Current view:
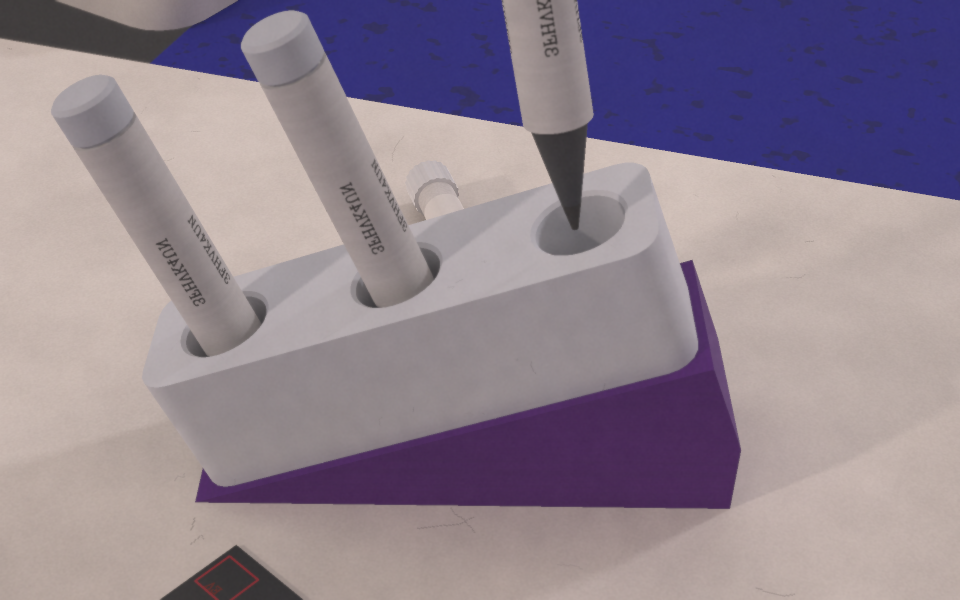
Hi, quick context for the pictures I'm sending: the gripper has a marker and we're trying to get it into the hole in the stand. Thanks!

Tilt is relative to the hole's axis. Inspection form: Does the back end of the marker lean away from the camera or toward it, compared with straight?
The back end leans 8° away from the camera.
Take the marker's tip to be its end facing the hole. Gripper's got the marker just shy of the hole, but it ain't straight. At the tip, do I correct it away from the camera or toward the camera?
Away
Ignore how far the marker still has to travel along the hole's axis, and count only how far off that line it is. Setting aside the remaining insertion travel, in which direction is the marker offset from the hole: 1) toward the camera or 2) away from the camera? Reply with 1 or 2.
1
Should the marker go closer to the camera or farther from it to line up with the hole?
Farther
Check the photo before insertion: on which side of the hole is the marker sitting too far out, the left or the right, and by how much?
The left, 1.2 mm
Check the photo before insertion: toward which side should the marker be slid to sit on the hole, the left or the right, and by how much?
The right, 1.2 mm
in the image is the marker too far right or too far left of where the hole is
too far left
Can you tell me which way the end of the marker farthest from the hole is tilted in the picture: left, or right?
Right
